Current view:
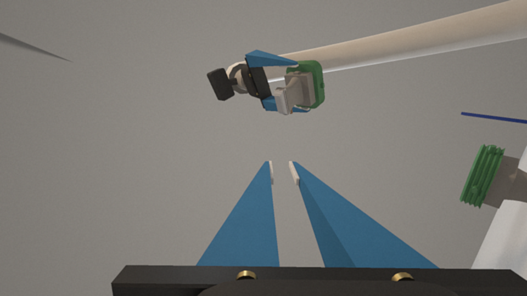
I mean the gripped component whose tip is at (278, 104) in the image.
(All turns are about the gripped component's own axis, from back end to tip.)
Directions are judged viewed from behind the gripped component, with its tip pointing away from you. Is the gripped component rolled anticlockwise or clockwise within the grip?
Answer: anticlockwise
